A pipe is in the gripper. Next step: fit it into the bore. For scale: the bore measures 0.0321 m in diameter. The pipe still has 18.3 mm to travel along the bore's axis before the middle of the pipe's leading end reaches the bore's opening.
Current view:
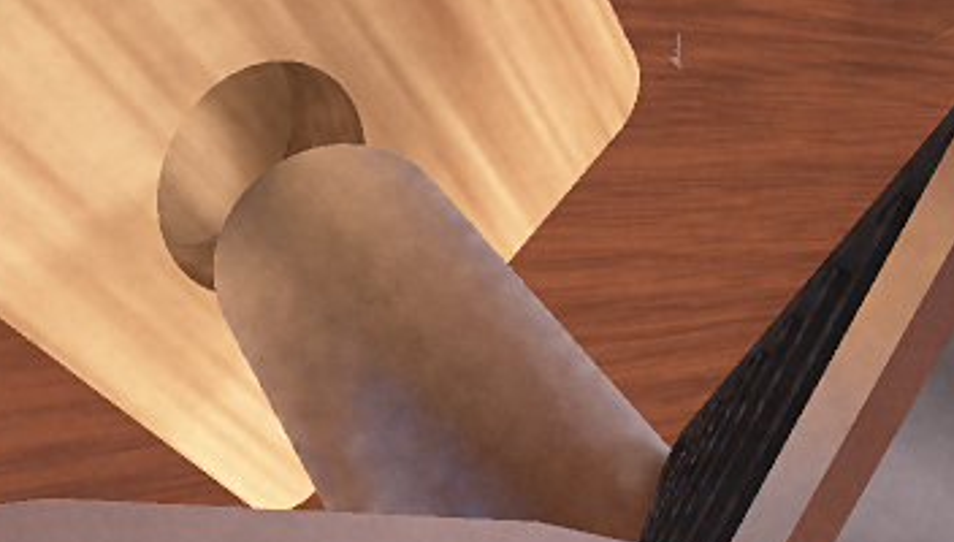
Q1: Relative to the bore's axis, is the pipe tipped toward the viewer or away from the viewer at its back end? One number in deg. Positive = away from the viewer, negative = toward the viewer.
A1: -18

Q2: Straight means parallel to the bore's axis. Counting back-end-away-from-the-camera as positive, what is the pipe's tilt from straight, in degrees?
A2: -18 degrees

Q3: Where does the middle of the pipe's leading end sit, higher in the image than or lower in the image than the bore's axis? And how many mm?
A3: lower, 3.7 mm

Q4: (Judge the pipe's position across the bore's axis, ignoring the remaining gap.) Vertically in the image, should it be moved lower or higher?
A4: Higher

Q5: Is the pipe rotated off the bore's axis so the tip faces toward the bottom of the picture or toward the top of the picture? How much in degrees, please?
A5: up, 10°

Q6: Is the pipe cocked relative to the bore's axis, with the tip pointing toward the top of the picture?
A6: yes

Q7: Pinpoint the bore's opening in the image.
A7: x=267, y=182

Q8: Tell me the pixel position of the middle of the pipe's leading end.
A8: x=341, y=266

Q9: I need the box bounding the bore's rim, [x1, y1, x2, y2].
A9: [157, 60, 365, 296]

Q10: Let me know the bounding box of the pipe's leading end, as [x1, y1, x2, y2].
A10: [214, 145, 461, 378]

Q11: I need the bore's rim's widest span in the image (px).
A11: 247 px

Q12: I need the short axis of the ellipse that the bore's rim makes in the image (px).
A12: 194 px

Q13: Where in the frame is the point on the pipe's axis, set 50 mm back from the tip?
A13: x=484, y=471

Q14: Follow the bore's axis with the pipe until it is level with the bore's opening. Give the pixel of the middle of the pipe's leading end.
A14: x=255, y=208

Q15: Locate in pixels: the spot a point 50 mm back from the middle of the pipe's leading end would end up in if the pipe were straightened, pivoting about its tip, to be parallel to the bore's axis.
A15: x=624, y=456
